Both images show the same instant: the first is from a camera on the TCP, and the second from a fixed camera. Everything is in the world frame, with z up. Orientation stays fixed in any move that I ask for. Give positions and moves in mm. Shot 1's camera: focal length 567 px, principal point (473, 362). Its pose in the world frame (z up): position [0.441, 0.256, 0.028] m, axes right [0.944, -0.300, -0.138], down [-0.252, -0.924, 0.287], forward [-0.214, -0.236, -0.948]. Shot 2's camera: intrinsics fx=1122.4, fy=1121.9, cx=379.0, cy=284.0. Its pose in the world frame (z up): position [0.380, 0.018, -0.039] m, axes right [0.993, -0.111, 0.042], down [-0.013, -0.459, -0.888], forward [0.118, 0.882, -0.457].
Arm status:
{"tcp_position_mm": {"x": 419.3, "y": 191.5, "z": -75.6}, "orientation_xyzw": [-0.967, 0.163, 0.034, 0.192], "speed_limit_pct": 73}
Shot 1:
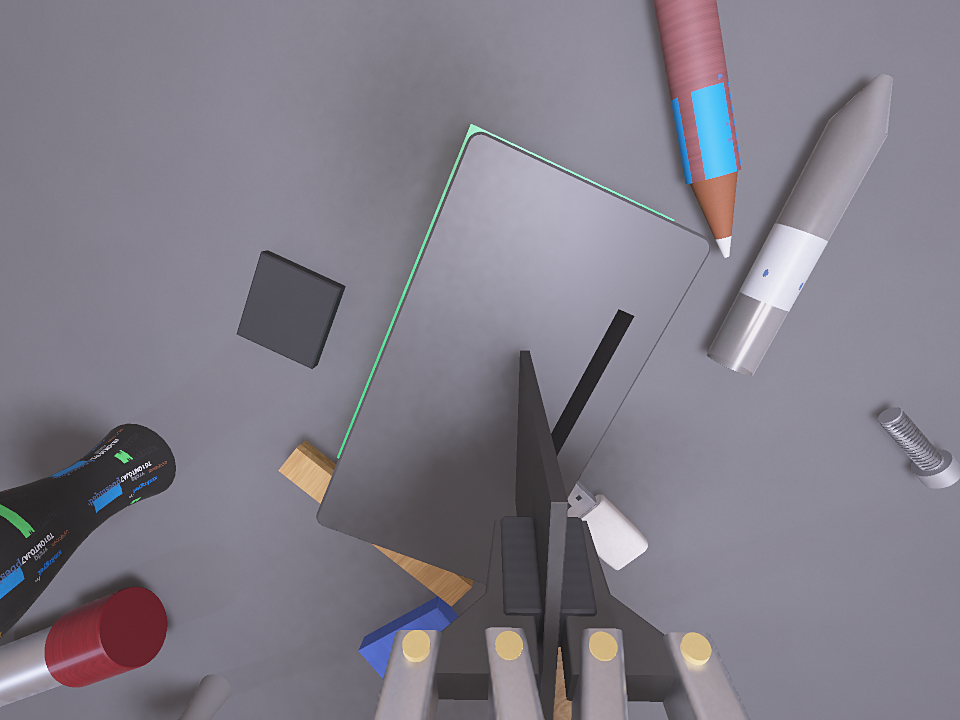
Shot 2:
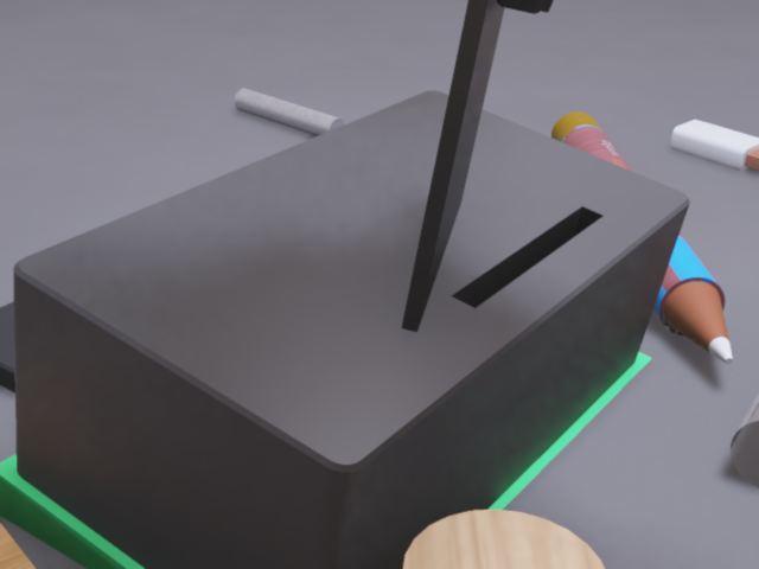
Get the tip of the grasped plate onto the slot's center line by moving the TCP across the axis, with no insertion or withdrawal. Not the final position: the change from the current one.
{"x": 19.8, "y": 6.0, "z": -1.5}
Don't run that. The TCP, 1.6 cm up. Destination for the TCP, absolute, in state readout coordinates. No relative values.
{"x": 419.3, "y": 191.5, "z": -59.6}
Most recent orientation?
[-0.967, 0.163, 0.034, 0.192]
